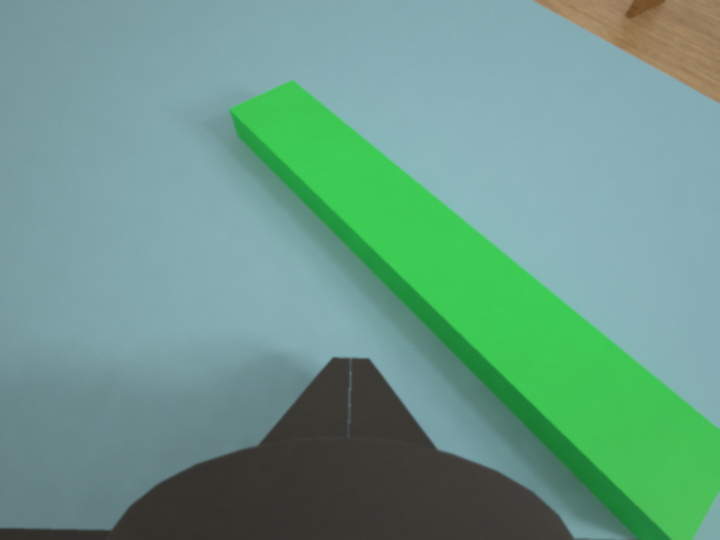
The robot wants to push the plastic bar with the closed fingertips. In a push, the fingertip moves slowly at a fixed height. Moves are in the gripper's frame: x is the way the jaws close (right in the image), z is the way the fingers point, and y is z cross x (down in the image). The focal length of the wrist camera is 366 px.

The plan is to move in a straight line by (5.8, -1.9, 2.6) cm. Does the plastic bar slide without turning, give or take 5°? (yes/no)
no
